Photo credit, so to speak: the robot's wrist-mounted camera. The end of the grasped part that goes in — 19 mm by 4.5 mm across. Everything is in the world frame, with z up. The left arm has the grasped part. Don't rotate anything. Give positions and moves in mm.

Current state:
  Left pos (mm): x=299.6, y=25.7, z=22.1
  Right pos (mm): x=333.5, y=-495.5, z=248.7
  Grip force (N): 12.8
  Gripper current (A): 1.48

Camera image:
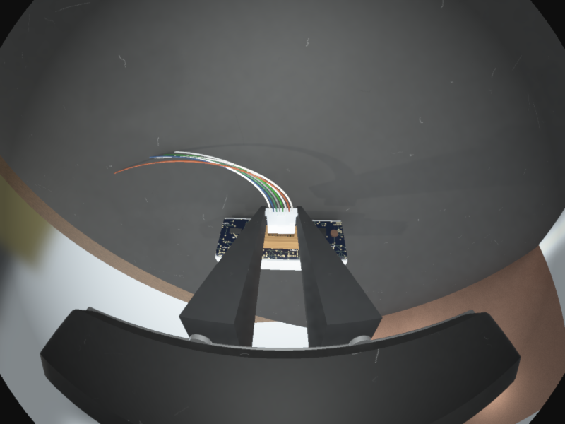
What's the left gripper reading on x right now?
299.6

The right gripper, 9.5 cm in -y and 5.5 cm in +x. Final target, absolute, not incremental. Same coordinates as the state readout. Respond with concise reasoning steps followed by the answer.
Now at x=333.5, y=-495.5, z=248.7
Move by x=55.0, y=-95.0, z=0.0
x: 333.5 + 55.0 = 388.5
y: -495.5 - 95.0 = -590.5
z: 248.7 + 0.0 = 248.7
=> x=388.5, y=-590.5, z=248.7
